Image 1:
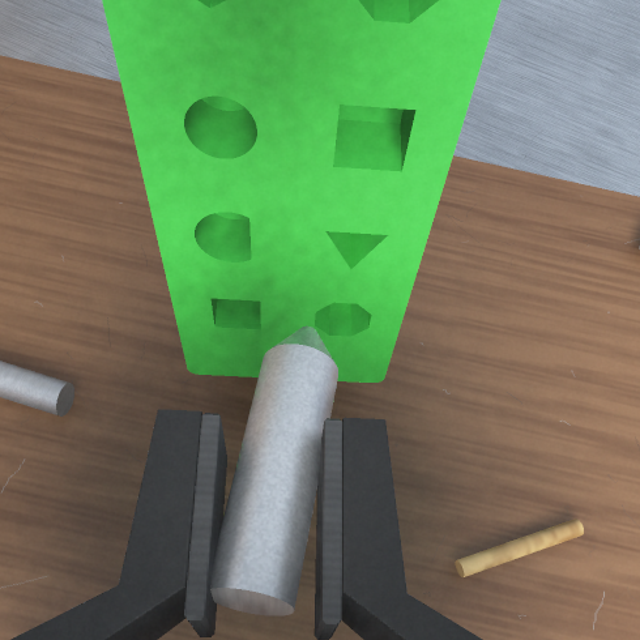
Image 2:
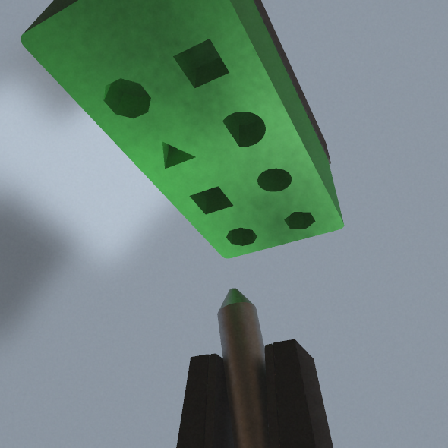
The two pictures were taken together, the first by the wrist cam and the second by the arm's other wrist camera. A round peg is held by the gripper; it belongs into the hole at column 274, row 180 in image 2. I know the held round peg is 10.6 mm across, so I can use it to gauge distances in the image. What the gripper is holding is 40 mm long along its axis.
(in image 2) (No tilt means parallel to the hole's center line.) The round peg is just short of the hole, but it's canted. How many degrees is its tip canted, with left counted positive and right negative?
+10°
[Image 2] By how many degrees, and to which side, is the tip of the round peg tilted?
10° to the left
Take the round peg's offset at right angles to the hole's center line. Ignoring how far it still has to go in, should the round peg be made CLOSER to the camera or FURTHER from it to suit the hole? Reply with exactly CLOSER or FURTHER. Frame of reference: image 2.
CLOSER
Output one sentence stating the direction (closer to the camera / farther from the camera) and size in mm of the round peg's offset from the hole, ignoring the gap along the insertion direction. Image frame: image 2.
The round peg is 5 mm farther from the camera.
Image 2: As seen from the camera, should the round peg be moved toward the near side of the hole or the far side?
near
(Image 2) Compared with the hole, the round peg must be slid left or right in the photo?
Right
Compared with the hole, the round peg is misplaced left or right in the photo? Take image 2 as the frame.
Left
